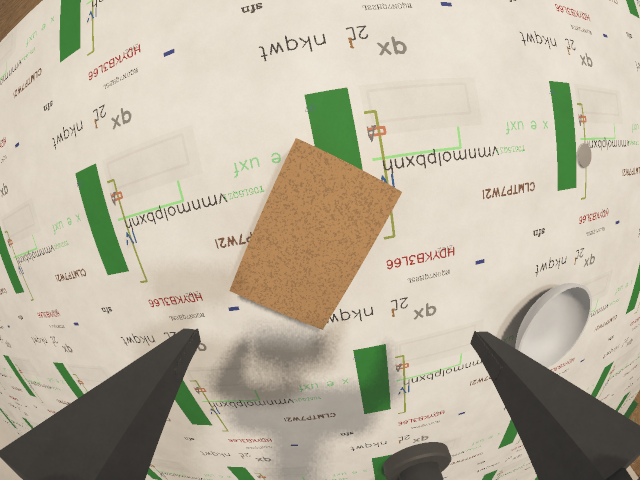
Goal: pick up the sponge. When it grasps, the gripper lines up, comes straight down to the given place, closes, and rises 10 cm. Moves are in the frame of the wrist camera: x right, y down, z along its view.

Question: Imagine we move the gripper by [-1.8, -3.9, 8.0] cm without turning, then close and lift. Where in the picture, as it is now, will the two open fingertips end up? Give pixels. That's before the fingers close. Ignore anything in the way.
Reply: [221, 234] and [387, 239]

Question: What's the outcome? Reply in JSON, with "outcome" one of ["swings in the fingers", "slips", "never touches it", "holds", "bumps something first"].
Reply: {"outcome": "holds"}
